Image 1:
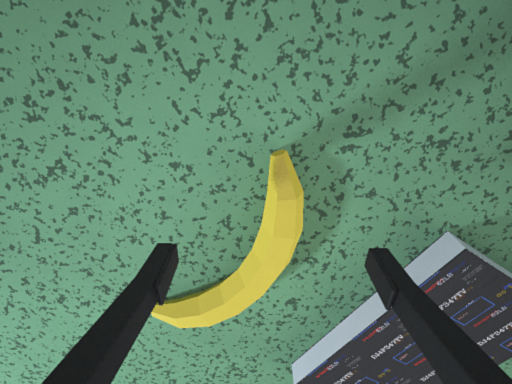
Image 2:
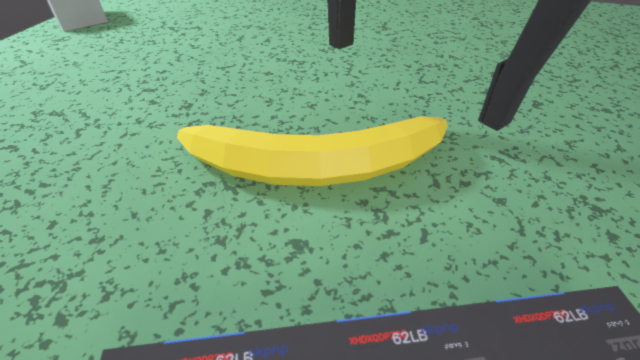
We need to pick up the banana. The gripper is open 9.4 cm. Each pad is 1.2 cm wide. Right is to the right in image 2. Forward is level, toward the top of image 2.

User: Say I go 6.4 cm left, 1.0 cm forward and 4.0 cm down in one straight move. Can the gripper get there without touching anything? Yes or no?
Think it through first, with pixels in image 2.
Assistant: Path of the gripper's tip: [406, 77] to [288, 129]
Height above the table: 4.8 cm to 0.8 cm
After 5.5 cm, a finger hits the banana at [381, 151].
Answer: No
